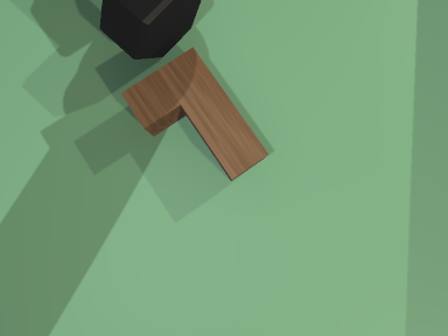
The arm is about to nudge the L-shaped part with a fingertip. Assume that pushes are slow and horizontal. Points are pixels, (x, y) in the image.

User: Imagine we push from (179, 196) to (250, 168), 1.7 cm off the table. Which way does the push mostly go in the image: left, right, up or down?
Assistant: right

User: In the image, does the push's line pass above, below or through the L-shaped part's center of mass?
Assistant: Below it

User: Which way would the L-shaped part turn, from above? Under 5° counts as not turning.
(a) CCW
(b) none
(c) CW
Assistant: a
